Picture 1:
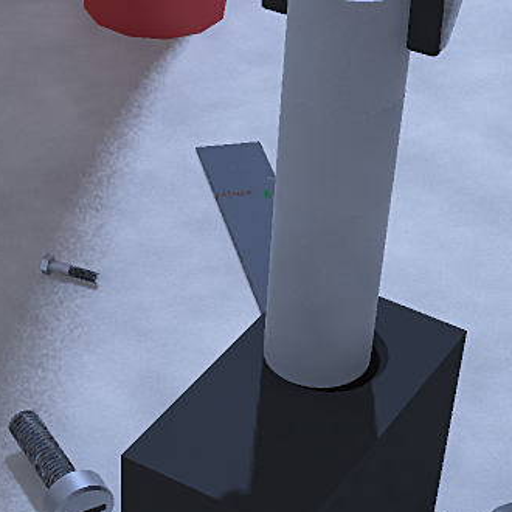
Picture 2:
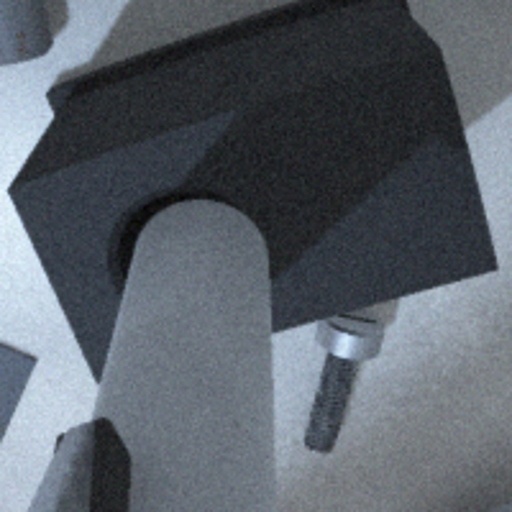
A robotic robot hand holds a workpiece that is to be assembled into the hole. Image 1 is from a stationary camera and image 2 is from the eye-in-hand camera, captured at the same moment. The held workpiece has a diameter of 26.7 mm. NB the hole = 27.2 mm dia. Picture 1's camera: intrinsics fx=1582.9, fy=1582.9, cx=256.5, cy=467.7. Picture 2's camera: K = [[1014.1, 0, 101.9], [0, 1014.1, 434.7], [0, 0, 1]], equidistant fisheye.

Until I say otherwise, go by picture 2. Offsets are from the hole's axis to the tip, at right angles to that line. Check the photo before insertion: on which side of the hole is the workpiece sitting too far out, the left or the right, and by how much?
The right, 3.3 mm
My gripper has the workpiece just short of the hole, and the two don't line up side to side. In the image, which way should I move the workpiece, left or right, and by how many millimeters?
Left, 3.3 mm
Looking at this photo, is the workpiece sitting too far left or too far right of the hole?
It's sitting too far right.
